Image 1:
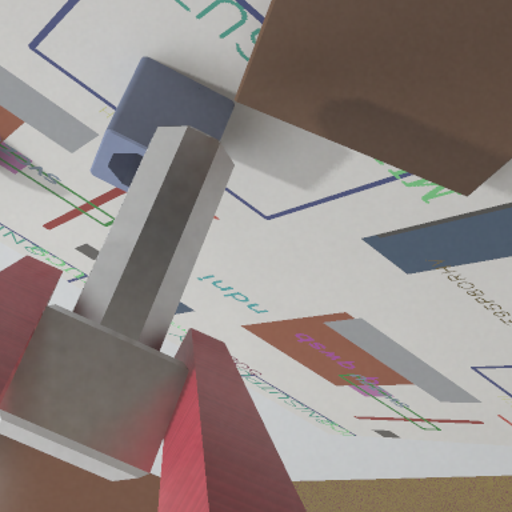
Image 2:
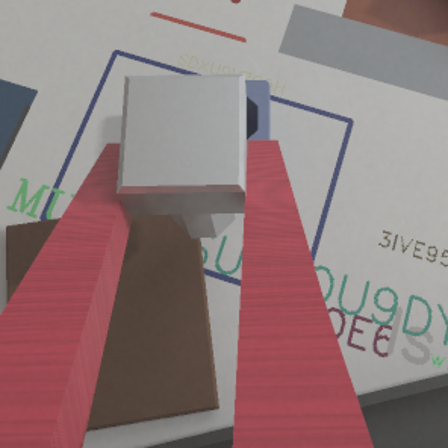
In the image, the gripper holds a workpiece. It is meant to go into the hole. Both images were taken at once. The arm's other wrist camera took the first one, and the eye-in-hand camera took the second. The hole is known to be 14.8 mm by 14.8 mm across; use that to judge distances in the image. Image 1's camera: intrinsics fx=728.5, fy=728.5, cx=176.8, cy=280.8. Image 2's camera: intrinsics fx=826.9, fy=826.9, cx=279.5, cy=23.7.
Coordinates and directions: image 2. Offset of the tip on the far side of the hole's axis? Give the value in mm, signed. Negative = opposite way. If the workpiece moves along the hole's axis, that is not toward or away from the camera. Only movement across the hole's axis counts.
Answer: -21.9
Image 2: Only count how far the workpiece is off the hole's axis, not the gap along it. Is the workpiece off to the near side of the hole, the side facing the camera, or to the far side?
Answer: near
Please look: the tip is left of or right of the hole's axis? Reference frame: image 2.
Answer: left
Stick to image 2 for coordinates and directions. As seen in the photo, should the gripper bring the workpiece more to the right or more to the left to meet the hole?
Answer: It should bring it more to the right.
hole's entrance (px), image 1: x=143, y=176
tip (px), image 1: x=193, y=150
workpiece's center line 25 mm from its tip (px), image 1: x=138, y=276
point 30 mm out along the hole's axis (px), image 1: x=84, y=306
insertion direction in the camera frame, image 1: [0.35, -0.86, 0.36]
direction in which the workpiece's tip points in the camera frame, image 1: [0.35, -0.86, 0.36]
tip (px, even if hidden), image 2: x=204, y=207
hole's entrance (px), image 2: x=228, y=118
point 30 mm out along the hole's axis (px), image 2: x=222, y=70
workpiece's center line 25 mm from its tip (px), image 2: x=196, y=177
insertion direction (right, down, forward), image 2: [-0.01, 0.45, 0.89]
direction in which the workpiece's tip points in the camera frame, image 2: [-0.01, 0.45, 0.89]
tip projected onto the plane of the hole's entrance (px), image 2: x=205, y=211
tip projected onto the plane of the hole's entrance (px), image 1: x=200, y=134
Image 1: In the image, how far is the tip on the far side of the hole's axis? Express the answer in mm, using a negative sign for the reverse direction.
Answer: -23.1
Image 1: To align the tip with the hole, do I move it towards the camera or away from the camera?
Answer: away
